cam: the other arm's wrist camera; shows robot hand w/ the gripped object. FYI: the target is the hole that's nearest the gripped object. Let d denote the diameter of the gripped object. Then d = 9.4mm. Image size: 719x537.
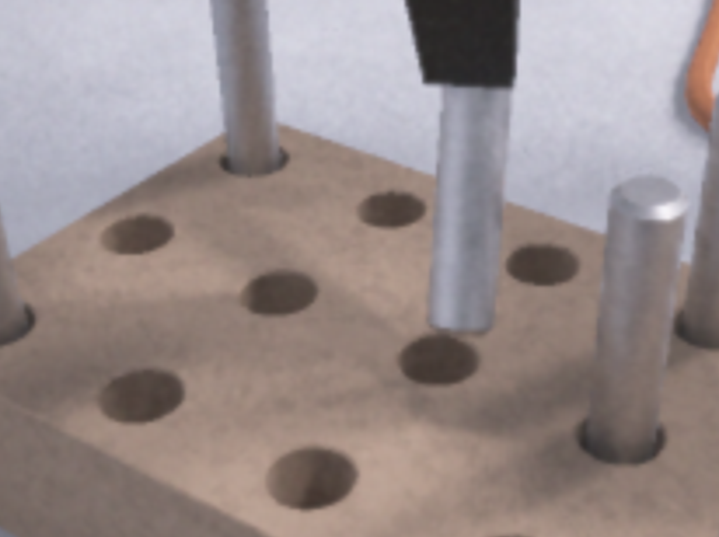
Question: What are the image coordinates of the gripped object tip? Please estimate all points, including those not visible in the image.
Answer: (459, 332)
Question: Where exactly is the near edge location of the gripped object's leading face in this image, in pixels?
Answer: (460, 336)
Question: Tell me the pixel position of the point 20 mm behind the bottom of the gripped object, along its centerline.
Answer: (470, 187)
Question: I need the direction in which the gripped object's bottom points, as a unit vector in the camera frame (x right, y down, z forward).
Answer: [-0.07, 0.98, 0.19]
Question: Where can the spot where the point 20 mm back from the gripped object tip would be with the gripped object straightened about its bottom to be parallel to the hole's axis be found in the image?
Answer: (461, 208)
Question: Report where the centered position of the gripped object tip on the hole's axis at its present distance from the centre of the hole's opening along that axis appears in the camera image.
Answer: (438, 307)
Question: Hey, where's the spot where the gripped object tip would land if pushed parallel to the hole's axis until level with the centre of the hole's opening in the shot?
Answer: (458, 383)
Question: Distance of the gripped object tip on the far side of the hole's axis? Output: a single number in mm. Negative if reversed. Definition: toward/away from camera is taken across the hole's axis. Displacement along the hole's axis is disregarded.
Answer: -5.9
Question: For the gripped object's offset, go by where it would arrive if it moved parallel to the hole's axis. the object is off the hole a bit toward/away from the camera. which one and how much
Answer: toward, 5.9 mm
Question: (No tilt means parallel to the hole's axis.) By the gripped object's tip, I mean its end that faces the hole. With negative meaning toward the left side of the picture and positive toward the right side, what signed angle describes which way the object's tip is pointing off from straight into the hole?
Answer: -4°
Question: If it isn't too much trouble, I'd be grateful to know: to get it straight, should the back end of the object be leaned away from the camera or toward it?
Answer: Toward
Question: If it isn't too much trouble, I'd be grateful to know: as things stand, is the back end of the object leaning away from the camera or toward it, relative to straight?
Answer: Away
